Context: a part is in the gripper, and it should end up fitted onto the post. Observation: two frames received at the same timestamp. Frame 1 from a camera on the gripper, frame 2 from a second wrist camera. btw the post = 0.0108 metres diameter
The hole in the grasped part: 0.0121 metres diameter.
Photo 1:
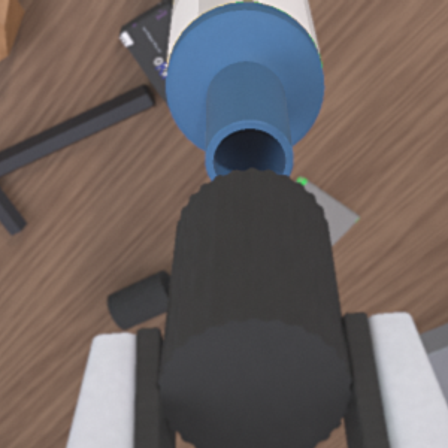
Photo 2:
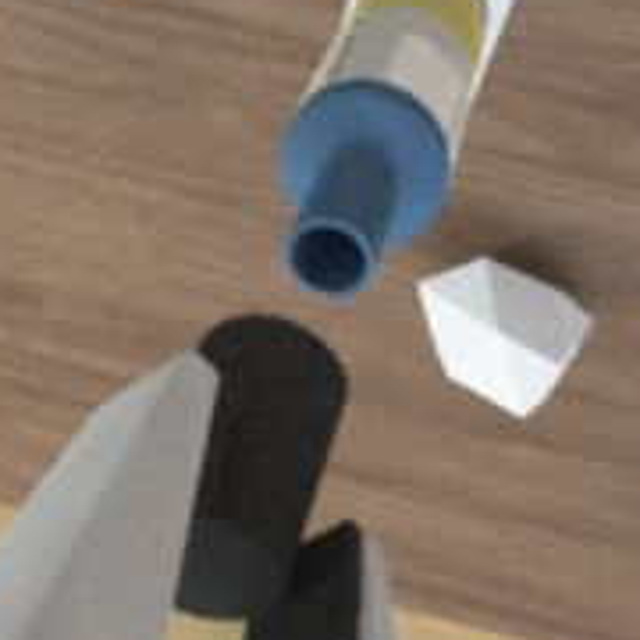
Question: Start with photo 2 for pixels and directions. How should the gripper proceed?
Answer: Tilt the part's back end 2 deg toward the camera, pivoting on its leading end. Shift the part 1.0 mm right and 1.7 mm toward the camera. Then slide it straight on.
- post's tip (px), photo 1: (249, 162)
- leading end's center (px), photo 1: (252, 238)
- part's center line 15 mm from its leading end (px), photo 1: (254, 326)
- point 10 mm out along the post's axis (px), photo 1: (252, 205)
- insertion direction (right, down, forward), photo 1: [-0.04, -0.66, 0.75]
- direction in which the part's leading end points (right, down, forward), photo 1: [-0.02, -0.63, 0.77]
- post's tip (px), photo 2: (328, 260)
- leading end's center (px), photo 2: (272, 375)
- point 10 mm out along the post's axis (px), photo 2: (308, 312)
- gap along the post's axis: 19.5 mm
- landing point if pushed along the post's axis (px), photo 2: (316, 268)
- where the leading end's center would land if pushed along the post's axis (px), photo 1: (247, 147)
